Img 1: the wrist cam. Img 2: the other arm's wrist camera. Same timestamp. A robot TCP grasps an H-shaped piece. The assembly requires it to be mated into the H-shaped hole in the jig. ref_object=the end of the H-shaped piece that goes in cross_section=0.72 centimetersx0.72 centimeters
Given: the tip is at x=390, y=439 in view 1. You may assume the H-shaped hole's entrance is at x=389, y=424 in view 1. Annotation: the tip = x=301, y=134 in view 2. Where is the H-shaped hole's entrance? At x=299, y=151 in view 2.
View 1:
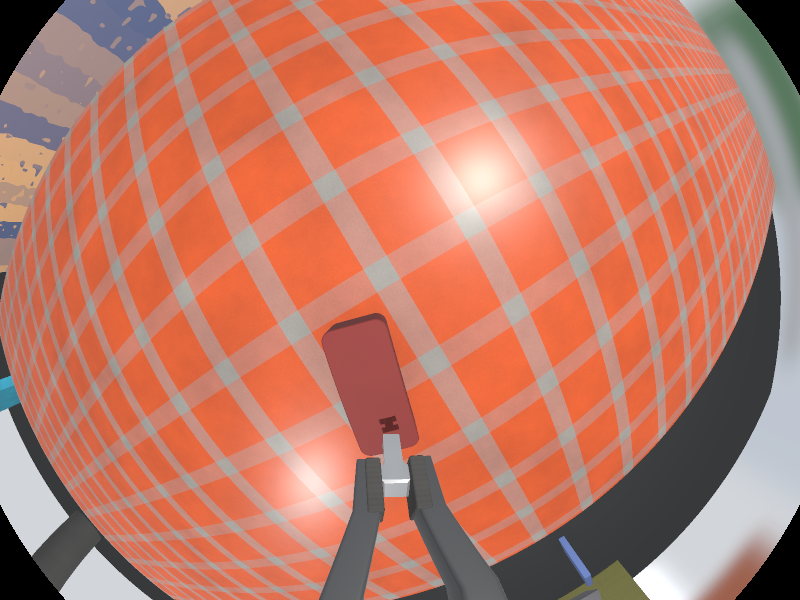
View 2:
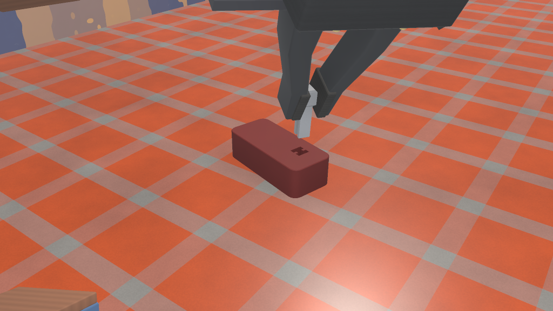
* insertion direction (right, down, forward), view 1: [-0.07, -0.09, 0.99]
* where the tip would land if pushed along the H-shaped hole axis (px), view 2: x=301, y=151
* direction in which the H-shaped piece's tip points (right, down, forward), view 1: [-0.08, -0.17, 0.98]
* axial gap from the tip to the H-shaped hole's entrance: 12 mm
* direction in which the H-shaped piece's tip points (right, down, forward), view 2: [-0.05, 0.83, 0.56]
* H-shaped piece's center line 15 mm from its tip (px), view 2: x=303, y=113
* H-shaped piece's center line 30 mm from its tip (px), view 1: x=395, y=487
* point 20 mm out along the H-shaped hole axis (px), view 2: x=300, y=122
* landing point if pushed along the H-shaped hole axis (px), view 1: x=389, y=426

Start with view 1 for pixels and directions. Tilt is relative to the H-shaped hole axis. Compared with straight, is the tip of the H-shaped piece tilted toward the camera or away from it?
The tip is tilted 4.4° toward the camera.

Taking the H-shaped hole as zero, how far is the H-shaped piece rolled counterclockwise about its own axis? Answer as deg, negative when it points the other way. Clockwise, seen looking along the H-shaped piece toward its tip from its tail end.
-17.0

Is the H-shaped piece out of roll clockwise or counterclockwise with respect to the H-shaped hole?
clockwise

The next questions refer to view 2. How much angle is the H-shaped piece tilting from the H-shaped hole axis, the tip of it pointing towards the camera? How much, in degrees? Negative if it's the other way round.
-3.4
